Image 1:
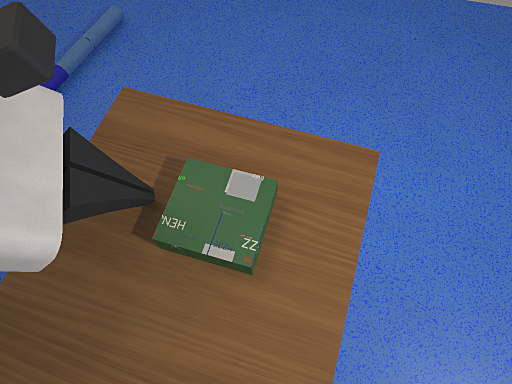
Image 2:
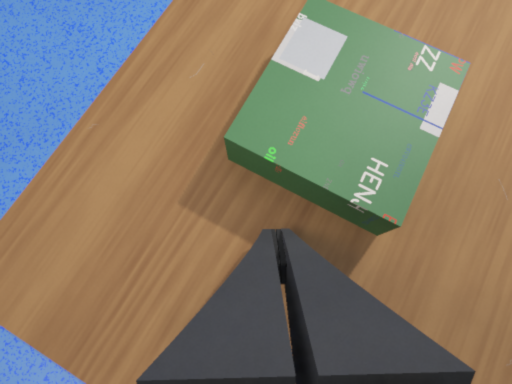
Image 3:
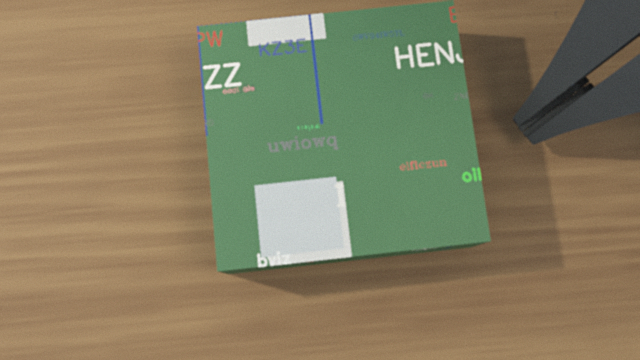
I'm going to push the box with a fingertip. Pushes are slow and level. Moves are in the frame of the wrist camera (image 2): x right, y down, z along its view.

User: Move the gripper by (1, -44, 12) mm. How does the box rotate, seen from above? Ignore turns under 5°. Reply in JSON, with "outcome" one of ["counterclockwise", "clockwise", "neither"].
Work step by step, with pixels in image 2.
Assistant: The push goes from (275, 237) to (275, 139).
In image 2, it goes mostly up.
The center of mass is at (343, 113). Projected to the push's height, it's at (339, 120).
The push's line passes left of the center of mass.
Pushing up, left of the center of mass, turns it clockwise.
Answer: {"outcome": "clockwise"}
